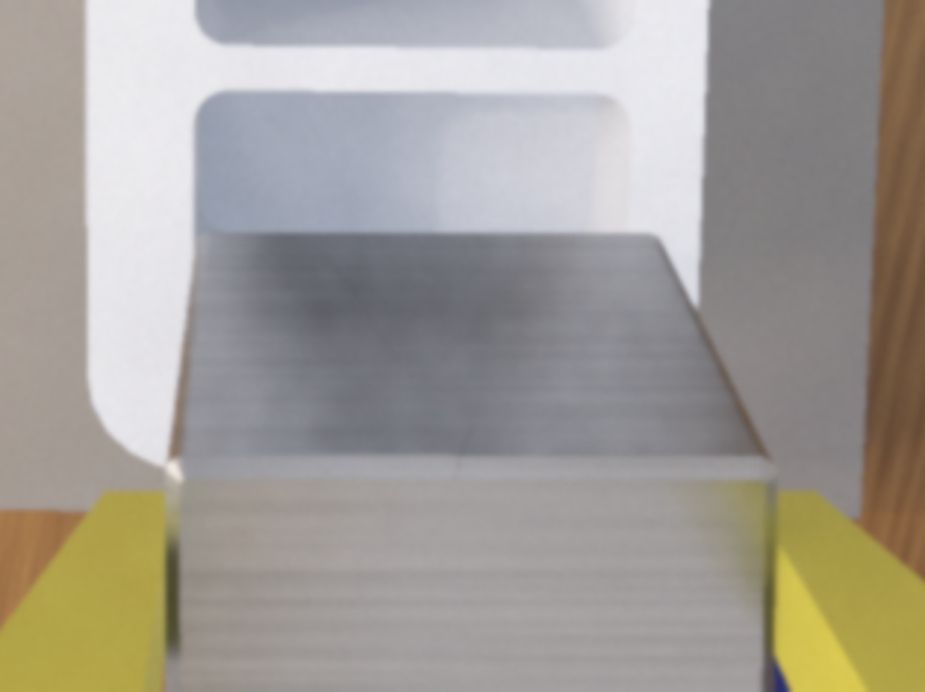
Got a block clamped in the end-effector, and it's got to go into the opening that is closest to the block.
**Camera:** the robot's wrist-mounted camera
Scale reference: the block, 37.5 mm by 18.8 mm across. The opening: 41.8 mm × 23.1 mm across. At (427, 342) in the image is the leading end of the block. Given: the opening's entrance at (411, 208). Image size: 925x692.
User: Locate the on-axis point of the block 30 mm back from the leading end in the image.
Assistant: (458, 534)
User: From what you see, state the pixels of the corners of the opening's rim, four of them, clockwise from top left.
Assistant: (193, 89), (632, 93), (625, 325), (192, 321)
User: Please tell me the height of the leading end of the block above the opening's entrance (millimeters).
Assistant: 31 mm
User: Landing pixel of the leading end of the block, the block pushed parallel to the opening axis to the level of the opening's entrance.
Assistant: (405, 194)
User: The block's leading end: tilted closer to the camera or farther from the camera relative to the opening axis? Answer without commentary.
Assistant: Farther
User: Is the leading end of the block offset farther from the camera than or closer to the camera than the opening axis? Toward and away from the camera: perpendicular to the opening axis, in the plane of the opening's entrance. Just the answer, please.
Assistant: Closer
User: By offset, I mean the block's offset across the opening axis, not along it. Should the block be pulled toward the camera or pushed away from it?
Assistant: pushed
